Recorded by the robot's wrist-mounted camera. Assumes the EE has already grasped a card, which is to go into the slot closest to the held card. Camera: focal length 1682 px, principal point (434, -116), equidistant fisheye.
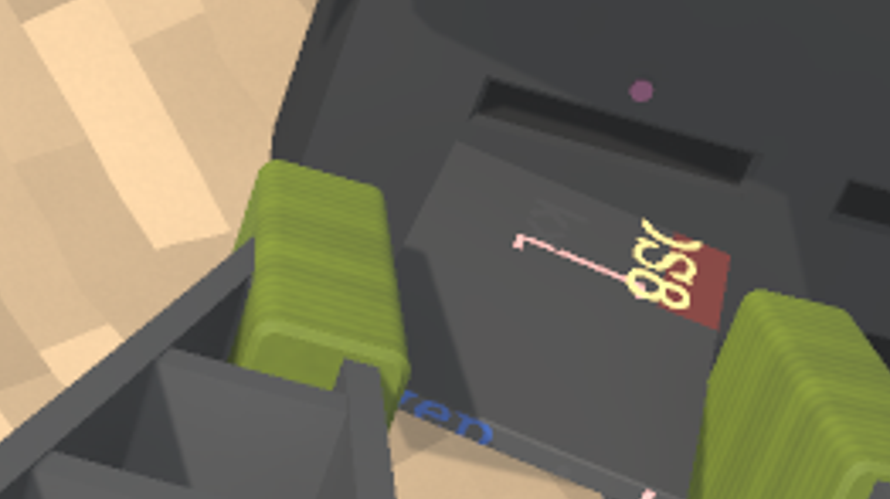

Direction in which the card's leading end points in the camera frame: [0.24, -0.31, 0.92]
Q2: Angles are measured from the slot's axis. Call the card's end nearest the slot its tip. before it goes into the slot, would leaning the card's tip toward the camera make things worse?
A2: no
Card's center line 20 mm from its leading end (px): (544, 343)
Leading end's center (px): (589, 207)
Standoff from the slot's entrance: 14 mm
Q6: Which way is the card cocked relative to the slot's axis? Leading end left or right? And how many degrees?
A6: 15° right
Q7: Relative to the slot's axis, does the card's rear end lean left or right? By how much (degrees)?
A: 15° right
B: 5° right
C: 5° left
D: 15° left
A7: D
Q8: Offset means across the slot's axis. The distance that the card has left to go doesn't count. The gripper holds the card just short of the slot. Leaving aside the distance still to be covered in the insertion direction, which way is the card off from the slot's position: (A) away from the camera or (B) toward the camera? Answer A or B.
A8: B
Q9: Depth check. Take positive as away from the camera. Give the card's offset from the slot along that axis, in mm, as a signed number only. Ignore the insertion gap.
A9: -2
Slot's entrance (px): (619, 138)
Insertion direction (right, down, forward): [-0.03, -0.36, 0.93]
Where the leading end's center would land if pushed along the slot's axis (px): (571, 126)
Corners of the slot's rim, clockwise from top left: (490, 84), (755, 158), (740, 190), (477, 117)
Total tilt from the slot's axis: 16°
